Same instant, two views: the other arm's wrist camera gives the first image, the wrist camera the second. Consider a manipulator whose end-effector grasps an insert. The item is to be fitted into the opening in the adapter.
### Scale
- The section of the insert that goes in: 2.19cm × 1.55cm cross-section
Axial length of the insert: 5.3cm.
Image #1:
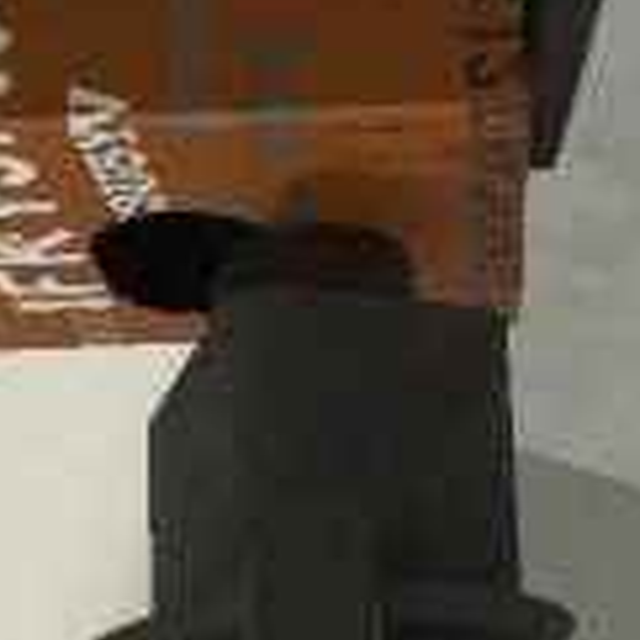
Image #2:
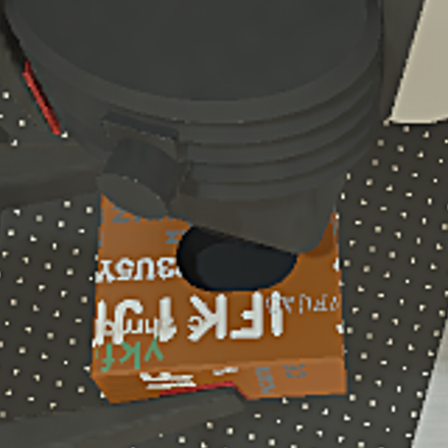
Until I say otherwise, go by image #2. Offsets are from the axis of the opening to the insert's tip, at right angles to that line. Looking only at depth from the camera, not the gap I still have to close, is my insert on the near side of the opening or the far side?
It's on the far side.
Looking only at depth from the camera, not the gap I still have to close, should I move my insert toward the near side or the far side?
Toward the near side.
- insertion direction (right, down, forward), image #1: [-0.06, -0.98, 0.19]
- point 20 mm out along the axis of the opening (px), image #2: [220, 191]
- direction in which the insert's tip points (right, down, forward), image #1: [-0.06, -0.98, 0.19]
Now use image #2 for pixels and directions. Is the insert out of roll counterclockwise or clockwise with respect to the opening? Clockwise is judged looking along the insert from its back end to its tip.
clockwise
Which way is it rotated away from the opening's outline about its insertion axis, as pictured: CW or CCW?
CW
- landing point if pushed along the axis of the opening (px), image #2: [241, 208]
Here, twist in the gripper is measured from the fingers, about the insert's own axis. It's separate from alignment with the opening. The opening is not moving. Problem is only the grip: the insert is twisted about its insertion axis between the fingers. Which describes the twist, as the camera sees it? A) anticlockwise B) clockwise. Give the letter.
B
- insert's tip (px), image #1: [311, 273]
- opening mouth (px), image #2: [237, 252]
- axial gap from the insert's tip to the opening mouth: 0.6 mm
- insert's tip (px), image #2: [241, 206]
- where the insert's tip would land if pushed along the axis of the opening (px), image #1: [311, 266]
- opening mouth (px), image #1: [196, 267]
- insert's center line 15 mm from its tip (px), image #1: [317, 441]
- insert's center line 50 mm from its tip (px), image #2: [192, 7]
